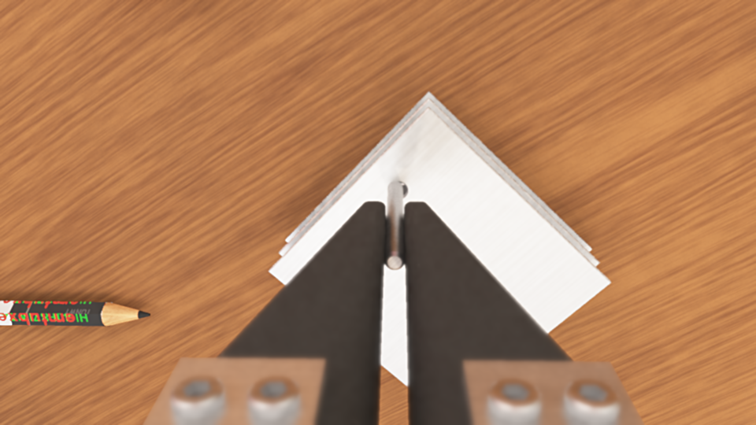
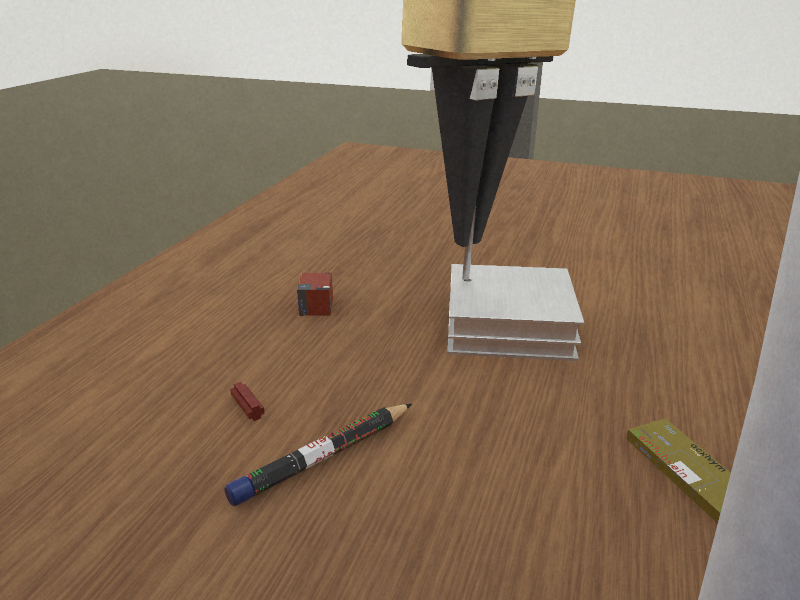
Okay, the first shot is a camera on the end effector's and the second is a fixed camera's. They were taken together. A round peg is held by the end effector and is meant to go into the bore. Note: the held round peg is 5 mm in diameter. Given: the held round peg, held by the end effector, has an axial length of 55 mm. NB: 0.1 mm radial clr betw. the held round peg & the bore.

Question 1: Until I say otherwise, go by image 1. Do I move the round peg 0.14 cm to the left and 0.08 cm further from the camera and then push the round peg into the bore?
No. That move goes the wrong way. Swing the round peg's tail end 3 degrees to the left, pivoting on its tip. Shift the round peg 0.14 cm to the right and 0.08 cm further from the camera. Then slide it straight in.
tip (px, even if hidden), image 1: [395, 187]
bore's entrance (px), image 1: [399, 190]
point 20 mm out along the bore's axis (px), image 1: [395, 213]
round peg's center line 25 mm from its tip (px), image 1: [394, 216]
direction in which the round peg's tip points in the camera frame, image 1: [0.02, -0.35, 0.94]
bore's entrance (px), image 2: [467, 279]
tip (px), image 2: [465, 279]
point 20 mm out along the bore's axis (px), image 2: [469, 253]
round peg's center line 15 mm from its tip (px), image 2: [467, 259]
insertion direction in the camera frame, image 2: [0.00, 0.88, 0.47]
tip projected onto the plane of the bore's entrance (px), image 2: [465, 279]
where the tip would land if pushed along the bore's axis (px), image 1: [395, 187]
